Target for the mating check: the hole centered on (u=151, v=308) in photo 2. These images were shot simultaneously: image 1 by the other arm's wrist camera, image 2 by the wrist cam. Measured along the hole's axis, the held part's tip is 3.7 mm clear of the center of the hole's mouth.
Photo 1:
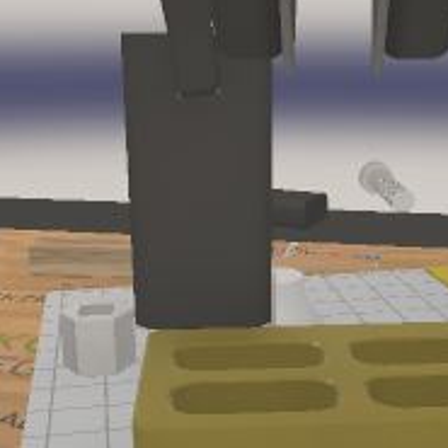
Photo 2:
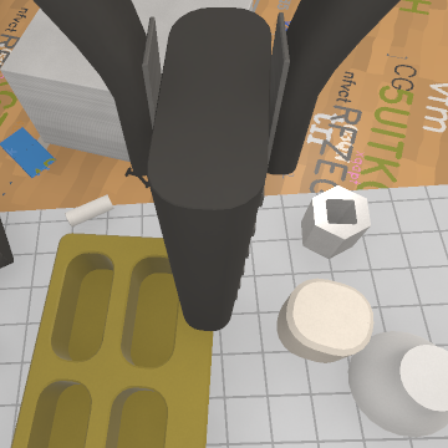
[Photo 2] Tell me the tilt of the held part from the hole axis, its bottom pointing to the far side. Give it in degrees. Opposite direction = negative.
0
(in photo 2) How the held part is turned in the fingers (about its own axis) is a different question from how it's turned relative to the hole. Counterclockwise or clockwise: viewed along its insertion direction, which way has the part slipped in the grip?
It has slipped clockwise in the grip.
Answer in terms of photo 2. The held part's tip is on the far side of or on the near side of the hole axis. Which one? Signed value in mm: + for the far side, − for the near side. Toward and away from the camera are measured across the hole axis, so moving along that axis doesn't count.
6.1
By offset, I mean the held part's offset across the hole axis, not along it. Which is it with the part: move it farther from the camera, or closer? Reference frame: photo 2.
Move it closer to the camera, 6.1 mm.
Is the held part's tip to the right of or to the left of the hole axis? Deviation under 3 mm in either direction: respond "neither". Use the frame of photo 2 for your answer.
Right
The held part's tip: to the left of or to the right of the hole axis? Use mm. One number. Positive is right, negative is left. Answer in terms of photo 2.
25.5
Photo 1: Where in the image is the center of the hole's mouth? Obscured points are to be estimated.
[249, 354]
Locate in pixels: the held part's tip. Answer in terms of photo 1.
[203, 318]
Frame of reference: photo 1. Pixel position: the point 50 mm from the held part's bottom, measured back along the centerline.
[200, 162]
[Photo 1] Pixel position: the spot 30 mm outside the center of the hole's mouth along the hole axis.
[248, 257]
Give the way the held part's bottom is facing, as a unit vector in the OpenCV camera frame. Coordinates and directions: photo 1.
[0.00, 0.95, 0.31]
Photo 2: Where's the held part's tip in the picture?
[210, 276]
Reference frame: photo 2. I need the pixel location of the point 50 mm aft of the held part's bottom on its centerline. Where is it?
[211, 211]
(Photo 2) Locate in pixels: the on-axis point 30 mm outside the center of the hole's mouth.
[137, 283]
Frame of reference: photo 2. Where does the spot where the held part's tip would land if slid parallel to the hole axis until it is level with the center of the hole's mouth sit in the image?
[210, 280]
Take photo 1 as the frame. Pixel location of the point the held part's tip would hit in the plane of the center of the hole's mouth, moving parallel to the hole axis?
[204, 329]
